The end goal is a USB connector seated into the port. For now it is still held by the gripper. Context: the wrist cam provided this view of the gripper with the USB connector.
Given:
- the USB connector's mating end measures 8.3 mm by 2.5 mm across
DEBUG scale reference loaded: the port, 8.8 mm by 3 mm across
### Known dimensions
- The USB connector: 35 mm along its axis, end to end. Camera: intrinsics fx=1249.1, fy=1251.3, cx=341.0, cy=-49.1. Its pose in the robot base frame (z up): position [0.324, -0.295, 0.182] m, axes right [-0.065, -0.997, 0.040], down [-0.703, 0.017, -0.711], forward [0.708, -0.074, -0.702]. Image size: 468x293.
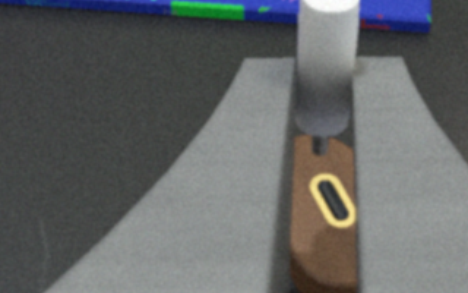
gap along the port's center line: 24.0 mm
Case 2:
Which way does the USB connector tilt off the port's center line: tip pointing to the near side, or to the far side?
far side
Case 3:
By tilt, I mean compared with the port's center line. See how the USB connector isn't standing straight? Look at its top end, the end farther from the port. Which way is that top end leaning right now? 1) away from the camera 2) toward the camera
2
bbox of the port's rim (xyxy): [316, 179, 349, 221]
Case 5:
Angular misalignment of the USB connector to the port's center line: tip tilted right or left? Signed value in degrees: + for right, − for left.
-0.9
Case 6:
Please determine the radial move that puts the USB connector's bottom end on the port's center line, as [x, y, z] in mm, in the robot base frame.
[4.3, -3.1, 0.0]
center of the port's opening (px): (333, 200)
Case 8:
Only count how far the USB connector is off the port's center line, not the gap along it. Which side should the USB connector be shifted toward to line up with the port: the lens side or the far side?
the far side
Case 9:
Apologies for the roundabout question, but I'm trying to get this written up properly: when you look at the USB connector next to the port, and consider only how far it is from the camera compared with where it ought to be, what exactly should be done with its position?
Move it farther from the camera
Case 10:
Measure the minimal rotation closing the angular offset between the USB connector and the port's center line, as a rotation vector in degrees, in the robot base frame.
[-1, 4, 0]
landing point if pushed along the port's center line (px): (315, 223)
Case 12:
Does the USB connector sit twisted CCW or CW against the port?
It sits twisted 25.6° CW.
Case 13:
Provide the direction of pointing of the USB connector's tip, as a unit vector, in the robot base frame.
[0.07, 0.01, -1.00]
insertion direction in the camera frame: [-0.04, 0.71, 0.70]
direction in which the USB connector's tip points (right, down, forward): [-0.05, 0.66, 0.75]
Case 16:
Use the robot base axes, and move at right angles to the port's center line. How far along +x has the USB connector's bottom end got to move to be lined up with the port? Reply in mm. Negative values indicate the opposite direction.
4.3
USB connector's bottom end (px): (319, 133)
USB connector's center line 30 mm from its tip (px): (329, 5)
